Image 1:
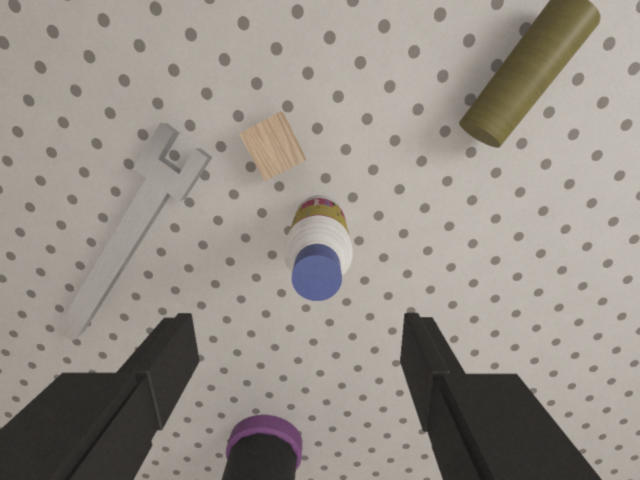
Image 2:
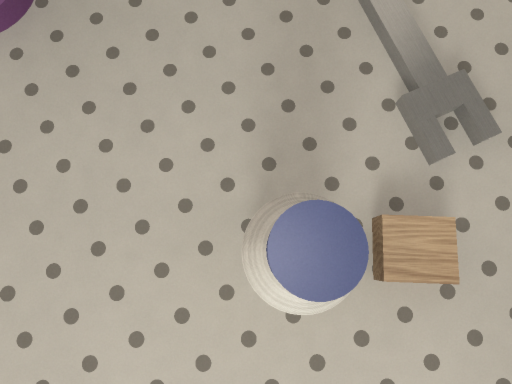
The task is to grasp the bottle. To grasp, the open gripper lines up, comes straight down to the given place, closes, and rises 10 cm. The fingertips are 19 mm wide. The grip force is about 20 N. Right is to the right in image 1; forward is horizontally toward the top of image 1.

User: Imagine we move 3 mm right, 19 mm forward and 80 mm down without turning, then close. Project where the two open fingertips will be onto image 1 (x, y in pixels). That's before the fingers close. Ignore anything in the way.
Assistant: (250, 228) and (378, 227)

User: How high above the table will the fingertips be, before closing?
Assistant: 100 mm

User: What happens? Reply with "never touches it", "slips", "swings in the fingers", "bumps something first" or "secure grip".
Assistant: slips

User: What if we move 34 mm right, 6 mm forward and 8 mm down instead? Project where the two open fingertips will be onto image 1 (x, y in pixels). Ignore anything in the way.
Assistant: (288, 311) and (484, 311)

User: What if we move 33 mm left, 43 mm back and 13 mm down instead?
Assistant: (149, 396) and (315, 397)

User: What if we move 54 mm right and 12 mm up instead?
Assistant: (340, 361) and (571, 361)

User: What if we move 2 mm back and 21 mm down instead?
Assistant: (215, 311) and (389, 311)

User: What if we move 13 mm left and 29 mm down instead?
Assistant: (192, 298) and (358, 298)

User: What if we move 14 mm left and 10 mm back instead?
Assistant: (164, 359) and (363, 359)

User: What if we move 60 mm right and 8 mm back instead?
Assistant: (354, 355) and (558, 355)

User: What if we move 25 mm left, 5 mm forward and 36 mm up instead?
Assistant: (45, 407) and (338, 409)
